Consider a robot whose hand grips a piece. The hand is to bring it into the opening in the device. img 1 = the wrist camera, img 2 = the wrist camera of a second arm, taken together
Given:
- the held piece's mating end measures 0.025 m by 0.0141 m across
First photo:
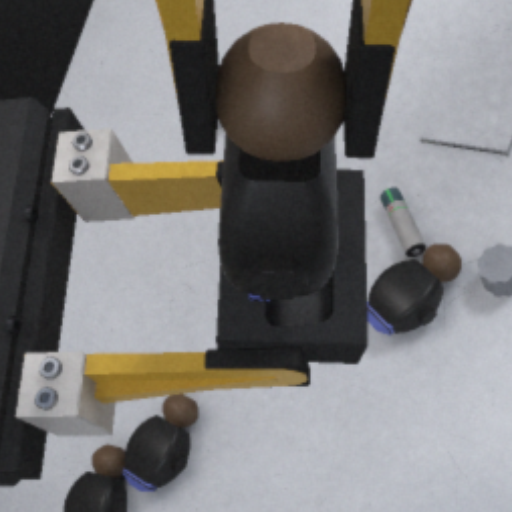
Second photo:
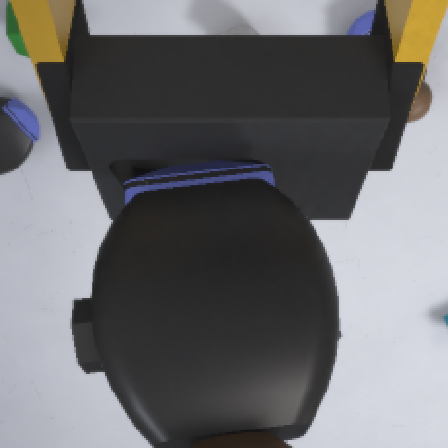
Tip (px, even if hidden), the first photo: (277, 268)
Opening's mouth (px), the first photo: (299, 276)
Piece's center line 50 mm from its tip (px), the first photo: (280, 126)
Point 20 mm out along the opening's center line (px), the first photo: (308, 239)
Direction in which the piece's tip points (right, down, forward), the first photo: [-0.02, 0.47, 0.88]
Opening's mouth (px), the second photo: (189, 182)
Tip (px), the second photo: (196, 171)
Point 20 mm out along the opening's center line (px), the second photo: (187, 283)
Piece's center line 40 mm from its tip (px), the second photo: (225, 389)
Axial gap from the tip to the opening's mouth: 1 mm
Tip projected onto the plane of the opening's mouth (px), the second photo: (196, 166)
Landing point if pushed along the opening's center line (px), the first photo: (277, 269)
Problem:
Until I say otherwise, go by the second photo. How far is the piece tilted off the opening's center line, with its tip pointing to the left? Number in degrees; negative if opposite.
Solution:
+7
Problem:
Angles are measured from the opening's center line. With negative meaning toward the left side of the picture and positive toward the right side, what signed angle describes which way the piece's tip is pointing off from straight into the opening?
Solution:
-7°
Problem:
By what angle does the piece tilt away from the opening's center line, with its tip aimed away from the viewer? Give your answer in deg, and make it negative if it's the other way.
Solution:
+4
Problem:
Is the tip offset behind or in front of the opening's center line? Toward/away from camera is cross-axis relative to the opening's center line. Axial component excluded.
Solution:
In front
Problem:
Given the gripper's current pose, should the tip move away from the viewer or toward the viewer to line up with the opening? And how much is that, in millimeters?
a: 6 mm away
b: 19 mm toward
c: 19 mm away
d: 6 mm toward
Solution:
a
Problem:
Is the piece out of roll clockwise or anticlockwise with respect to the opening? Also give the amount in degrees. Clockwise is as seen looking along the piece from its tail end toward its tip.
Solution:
0°
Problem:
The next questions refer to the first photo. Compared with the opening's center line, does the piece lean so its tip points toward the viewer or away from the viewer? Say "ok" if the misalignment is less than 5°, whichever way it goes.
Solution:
Toward
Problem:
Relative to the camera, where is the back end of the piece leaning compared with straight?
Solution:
Away from the camera
